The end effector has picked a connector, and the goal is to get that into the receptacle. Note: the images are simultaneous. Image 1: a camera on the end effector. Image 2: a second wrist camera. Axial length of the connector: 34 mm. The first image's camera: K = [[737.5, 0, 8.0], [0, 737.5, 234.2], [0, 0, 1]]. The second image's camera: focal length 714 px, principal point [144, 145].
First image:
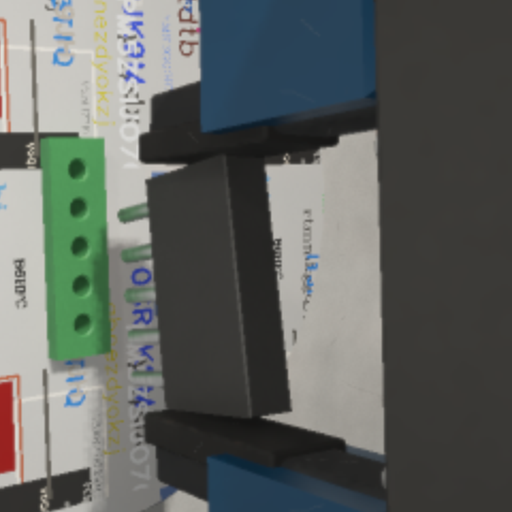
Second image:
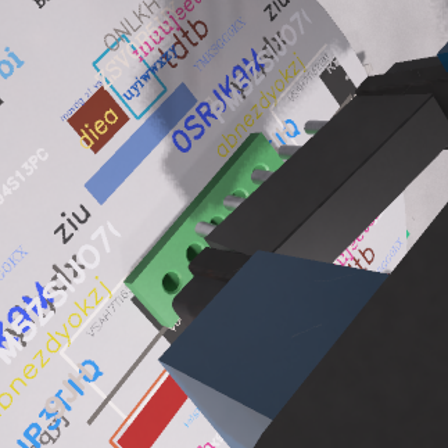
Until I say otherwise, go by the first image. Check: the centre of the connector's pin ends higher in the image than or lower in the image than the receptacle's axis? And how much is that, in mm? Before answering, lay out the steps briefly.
Leading end at [130, 295], receptacle at [81, 248]
Gap along the axis ≈ 9.5 mm
Pushed straight in, it lands at [103, 291]
Its miss has a component of 40.2 px down in the image
Scale that way ≈ 4.82 px/mm
Offset = 40.2 / 4.82 = 8.3 mm
Final answer: 8.3 mm lower
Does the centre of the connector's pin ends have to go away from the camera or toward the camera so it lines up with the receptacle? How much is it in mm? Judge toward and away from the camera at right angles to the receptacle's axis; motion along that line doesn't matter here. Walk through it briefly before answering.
The first image: leading end at [130, 295], receptacle at [81, 248]
The second image: leading end at [257, 176], receptacle at [218, 225]
Let g be the gap along the axis, d the offset away from the first image's camera, and s the offset downward in the first image
s ≈ 8.3 mm
In the first image it looks 10.4 mm out along the axis: 0.53 g + 0.85 d - 0.04 s = 10.4
In the second image it looks 7.2 mm out along the axis: 0.57 g - 0.51 d + 0.64 s = 7.2
Solving: g = 9.4 mm, d = 6.8 mm
Final answer: 6.8 mm toward
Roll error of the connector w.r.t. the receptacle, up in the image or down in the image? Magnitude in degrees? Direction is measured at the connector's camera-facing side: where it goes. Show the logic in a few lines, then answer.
Across its leading end, its midline runs from [123, 208] to [138, 385]
Matched to the receptacle, that would run from [119, 208] to [142, 385]
So it's rolled about 3° up in the image
Final answer: 3° up
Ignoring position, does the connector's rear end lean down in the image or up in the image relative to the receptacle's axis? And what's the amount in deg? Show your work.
Leading end at [130, 295]
30 mm back along its center line: [240, 284]
If it were straight, that would be at [240, 314]
The difference has a component of 29.8 px up in the image
At about 6.19 px/mm, that's 29.8 / 6.19 = 4.8 mm
Its rear end leans asin(4.8 / 30) = 9° that way, so its leading end points down in the image
Final answer: 9° up
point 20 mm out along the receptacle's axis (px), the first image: [139, 252]
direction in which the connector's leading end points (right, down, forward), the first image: [-0.45, 0.14, 0.88]
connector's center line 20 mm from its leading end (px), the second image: [315, 186]
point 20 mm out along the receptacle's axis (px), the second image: [279, 230]
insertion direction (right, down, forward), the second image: [-0.48, 0.05, 0.87]
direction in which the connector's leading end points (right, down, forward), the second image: [-0.37, -0.04, 0.93]
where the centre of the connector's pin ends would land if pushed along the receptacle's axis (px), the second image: [230, 177]
